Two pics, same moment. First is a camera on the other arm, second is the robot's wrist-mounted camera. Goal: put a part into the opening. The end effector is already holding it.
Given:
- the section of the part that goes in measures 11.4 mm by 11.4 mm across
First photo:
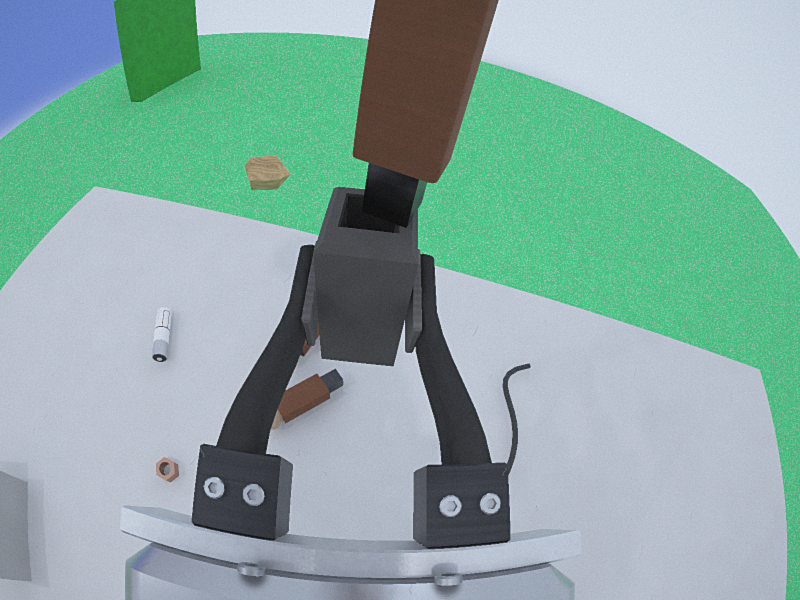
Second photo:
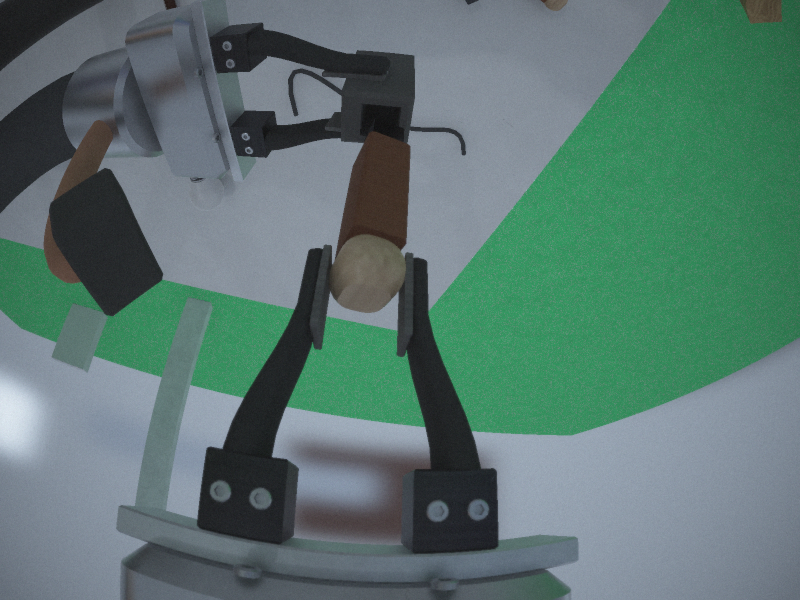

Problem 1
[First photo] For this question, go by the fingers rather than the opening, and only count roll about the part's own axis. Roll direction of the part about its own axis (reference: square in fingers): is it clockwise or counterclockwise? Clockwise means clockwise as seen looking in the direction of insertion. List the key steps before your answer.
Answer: Across its tip, its midline runs from (372, 201) to (413, 215)
Square in the fingers, that would run from (370, 204) to (414, 212)
So it's rolled about 17° clockwise
=> clockwise
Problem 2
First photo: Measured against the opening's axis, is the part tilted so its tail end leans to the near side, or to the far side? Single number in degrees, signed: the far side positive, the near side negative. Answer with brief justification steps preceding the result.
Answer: Tip at (392, 208)
30 mm back along its center line: (417, 91)
If it were straight, that would be at (410, 89)
The difference has a component of 0.6 px to the near side
At about 1.36 px/mm, that's 0.6 / 1.36 = 0.4 mm
Its tail end leans asin(0.4 / 30) = 1° that way, so its tip points to the far side
=> -1
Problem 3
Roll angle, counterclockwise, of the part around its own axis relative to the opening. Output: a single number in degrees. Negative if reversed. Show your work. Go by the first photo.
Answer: Across its tip, its midline runs from (372, 201) to (413, 215)
Matched to the opening, that would run from (370, 204) to (414, 211)
So it's rolled about 18° clockwise
=> -18
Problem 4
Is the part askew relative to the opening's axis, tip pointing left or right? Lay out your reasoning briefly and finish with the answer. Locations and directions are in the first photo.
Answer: Tip at (392, 208)
30 mm back along its center line: (417, 91)
If it were straight, that would be at (410, 89)
The difference has a component of 7.1 px right
At about 5.1 px/mm, that's 7.1 / 5.1 = 1.4 mm
Its tail end leans asin(1.4 / 30) = 3° that way, so its tip points left
=> left
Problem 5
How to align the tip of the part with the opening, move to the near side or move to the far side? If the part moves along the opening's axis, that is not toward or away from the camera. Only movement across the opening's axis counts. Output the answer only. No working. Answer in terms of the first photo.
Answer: near side
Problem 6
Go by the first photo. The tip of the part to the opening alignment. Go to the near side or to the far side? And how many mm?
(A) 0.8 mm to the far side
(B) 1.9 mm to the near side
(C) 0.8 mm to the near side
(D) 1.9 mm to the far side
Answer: B
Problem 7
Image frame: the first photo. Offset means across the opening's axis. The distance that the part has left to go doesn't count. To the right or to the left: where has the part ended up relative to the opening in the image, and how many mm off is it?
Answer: To the right, 5.0 mm
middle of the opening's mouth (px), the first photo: (371, 211)
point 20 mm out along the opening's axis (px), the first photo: (379, 135)
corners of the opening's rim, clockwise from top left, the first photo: (348, 194), (399, 200), (397, 231), (340, 225)
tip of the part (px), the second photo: (383, 133)
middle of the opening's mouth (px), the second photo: (379, 121)
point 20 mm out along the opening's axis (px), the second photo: (375, 152)
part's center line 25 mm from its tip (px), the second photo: (378, 177)
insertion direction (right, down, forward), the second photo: [0.03, -0.86, 0.52]
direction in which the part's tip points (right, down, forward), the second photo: [0.05, -0.88, 0.48]
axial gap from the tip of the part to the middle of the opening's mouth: 0.4 mm
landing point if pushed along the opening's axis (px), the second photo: (384, 133)
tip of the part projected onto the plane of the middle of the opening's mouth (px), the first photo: (392, 209)
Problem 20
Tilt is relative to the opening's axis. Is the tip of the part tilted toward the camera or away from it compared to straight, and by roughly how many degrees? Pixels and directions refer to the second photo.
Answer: Toward the camera, 3°
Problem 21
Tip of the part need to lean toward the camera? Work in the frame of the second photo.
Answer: No
